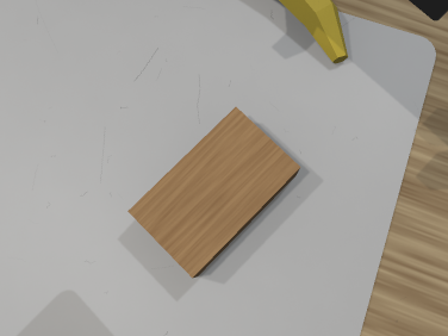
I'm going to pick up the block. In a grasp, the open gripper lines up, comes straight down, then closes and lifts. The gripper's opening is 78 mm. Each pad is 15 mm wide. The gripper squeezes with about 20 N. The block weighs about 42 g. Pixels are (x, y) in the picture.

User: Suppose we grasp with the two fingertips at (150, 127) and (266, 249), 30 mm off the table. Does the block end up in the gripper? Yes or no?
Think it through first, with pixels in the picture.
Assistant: Way in: clear.
Between the pads: nothing. They close 8 mm short of it.
Answer: No
